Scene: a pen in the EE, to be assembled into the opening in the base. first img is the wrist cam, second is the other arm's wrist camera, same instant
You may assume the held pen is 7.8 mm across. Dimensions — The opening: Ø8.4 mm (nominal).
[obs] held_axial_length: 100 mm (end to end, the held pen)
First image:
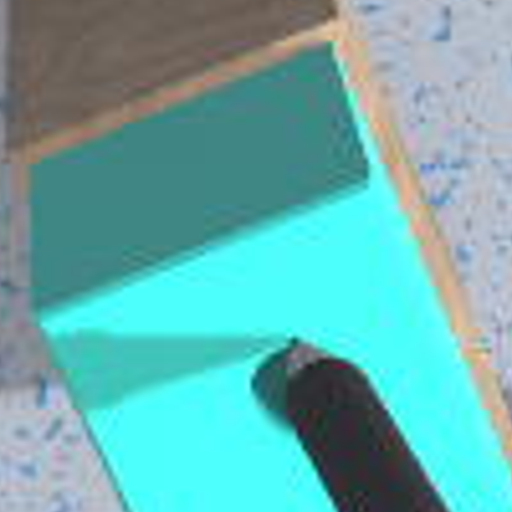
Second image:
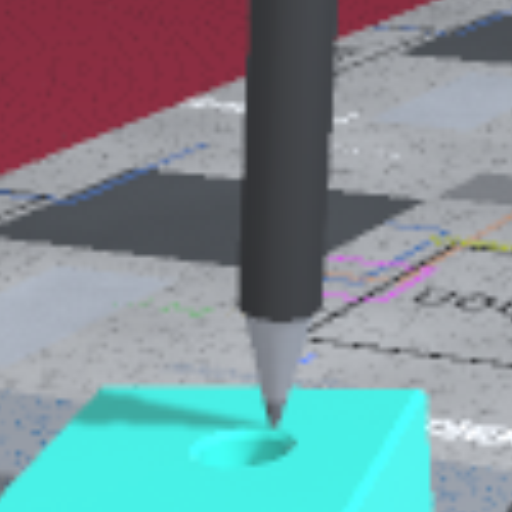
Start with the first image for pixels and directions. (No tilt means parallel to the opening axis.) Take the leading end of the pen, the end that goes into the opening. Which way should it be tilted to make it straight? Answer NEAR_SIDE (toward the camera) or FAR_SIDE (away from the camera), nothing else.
FAR_SIDE
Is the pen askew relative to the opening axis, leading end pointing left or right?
left
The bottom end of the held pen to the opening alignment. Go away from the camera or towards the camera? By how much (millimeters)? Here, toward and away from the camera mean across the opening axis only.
5 mm away
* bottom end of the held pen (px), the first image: (294, 341)
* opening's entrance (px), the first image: (296, 391)
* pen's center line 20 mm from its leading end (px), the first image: (346, 432)
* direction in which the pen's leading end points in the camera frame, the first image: [-0.25, -0.40, 0.88]
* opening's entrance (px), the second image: (242, 447)
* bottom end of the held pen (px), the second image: (273, 426)
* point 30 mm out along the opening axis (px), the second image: (219, 144)
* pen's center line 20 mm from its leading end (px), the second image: (282, 236)
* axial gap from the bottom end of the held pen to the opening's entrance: 0 mm
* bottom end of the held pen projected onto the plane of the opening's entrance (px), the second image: (274, 428)
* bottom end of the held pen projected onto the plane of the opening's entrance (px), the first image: (294, 340)
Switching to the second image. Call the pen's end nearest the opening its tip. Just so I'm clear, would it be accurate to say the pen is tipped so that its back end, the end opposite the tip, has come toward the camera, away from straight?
Yes
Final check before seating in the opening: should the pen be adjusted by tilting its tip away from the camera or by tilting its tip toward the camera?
It should be adjusted by tilting its tip 5.8° toward the camera.
